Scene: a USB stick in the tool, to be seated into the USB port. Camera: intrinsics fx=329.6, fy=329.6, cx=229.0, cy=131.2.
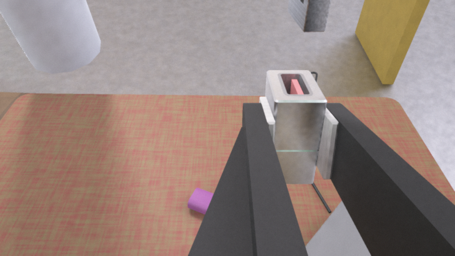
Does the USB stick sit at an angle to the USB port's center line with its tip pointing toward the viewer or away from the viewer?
away

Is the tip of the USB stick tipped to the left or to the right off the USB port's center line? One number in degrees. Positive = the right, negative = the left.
-2

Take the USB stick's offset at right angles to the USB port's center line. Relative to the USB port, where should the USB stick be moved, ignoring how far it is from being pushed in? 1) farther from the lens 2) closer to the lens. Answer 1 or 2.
1

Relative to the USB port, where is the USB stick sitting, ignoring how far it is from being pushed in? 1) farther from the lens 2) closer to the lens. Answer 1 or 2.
2

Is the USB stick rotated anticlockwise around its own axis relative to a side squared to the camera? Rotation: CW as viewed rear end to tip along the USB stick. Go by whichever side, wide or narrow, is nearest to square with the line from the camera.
yes

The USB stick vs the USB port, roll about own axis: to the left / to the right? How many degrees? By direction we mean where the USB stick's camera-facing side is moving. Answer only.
7 degrees right

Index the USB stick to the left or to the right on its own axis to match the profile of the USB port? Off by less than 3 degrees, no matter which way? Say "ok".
left

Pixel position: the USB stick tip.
[305, 21]

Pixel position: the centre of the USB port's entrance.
[294, 83]

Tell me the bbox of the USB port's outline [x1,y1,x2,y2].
[280, 74, 310, 94]

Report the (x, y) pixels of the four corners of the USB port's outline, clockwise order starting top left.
[280, 74], [299, 74], [310, 94], [287, 94]

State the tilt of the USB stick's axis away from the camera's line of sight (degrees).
70

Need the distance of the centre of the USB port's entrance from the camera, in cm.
8.3 cm

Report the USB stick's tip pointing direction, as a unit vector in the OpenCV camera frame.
[-0.01, 0.77, 0.63]

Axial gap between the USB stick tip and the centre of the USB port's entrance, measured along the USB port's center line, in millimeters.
15.7 mm

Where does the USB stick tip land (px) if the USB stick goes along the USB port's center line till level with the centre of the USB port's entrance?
[297, 90]
